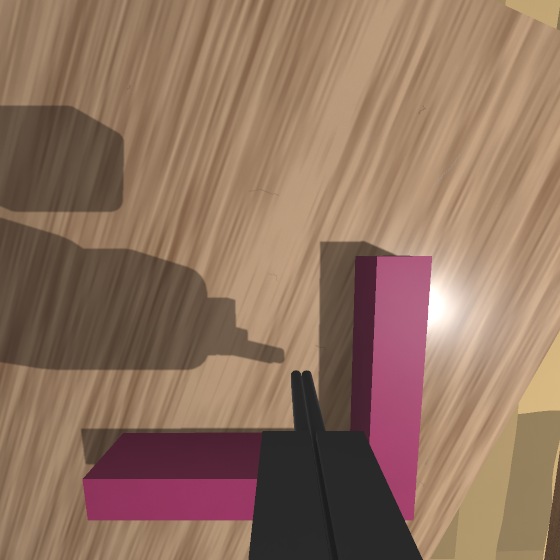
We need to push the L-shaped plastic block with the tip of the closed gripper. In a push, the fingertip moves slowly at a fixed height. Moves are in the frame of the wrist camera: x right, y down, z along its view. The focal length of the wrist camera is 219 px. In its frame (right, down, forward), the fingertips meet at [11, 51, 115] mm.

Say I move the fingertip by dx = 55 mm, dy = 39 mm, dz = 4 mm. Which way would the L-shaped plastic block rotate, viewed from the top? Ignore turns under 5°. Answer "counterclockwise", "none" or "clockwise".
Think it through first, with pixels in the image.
The push goes from [301, 377] to [401, 445].
In the image, it goes mostly right.
The center of mass is at [302, 429]. Projected to the push's height, it's at [303, 434].
The push's line passes above the center of mass.
Pushing right, above the center of mass, turns it clockwise.
Answer: clockwise

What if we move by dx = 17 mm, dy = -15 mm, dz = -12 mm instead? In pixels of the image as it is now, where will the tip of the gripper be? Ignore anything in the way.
[338, 357]
